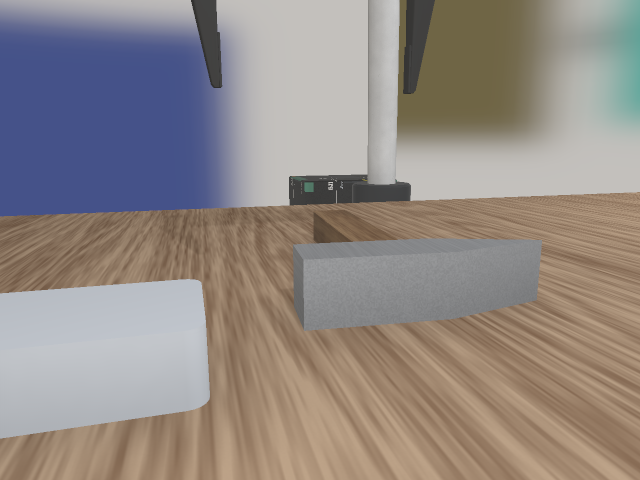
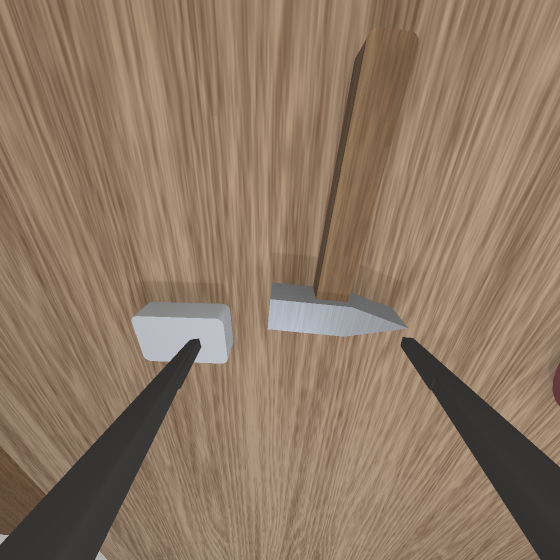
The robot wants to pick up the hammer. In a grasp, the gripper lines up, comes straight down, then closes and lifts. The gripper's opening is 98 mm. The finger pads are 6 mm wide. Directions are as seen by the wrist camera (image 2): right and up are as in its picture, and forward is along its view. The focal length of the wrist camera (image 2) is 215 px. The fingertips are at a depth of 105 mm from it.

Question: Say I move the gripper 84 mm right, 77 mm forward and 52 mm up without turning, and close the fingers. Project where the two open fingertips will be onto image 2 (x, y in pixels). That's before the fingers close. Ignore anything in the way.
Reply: [331, 255] and [449, 252]

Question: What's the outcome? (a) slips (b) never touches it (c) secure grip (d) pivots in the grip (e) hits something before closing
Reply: e

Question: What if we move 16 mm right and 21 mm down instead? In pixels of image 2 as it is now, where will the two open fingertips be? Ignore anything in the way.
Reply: [231, 384] and [433, 384]

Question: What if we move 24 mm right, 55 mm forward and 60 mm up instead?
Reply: [259, 242] and [392, 238]
